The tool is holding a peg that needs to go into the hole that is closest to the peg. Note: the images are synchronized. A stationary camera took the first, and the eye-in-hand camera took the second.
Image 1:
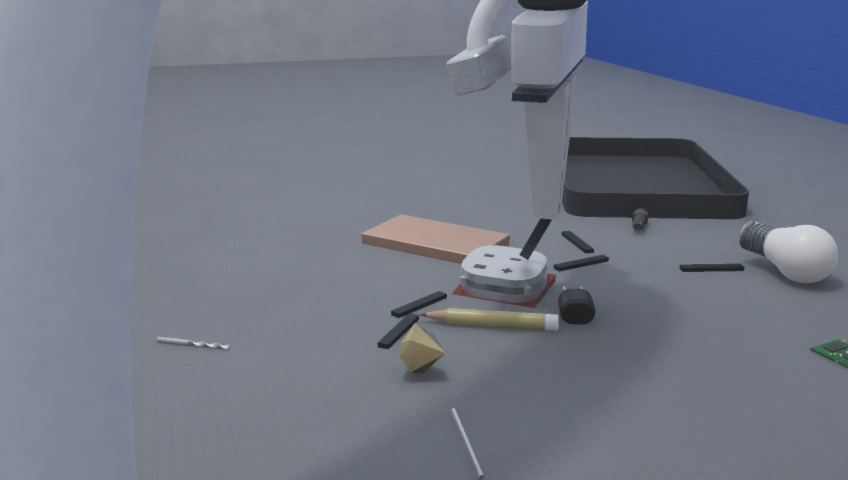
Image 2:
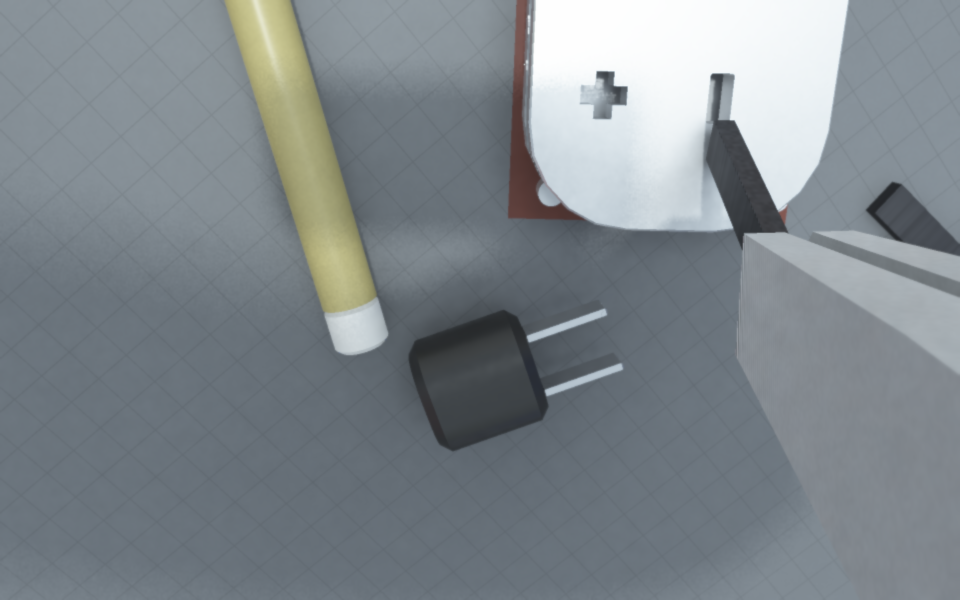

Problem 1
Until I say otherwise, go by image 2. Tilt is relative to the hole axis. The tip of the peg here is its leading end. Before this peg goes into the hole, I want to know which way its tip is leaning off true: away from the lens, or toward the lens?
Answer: Toward the lens
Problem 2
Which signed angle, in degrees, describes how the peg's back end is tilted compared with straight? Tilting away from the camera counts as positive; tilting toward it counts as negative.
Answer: +7°
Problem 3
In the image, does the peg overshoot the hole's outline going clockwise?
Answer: No.
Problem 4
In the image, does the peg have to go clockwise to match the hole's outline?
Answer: Yes.
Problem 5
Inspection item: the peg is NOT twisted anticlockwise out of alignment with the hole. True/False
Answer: False
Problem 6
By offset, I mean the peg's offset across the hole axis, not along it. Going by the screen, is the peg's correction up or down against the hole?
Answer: The correction is up on the screen.
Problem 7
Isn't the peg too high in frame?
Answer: No
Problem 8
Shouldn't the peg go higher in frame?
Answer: Yes
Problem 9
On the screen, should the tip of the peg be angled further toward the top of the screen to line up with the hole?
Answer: No
